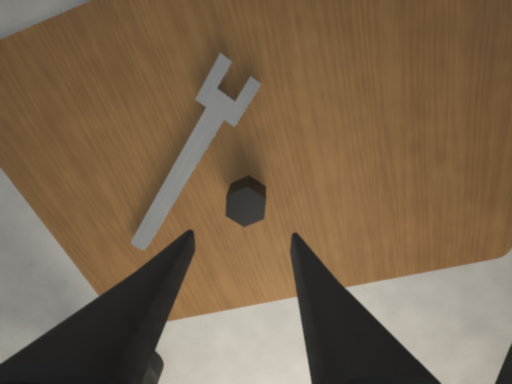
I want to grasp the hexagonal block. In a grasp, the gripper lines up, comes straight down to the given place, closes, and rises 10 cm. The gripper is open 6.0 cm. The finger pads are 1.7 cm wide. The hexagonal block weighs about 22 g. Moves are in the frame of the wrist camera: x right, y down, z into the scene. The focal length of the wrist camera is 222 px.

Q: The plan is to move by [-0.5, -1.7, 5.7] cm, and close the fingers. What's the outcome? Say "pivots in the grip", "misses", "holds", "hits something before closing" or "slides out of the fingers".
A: holds

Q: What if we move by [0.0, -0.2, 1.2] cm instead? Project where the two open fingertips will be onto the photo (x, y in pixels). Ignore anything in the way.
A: [199, 233] and [287, 235]

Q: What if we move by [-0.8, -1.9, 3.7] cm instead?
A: [197, 205] and [273, 207]
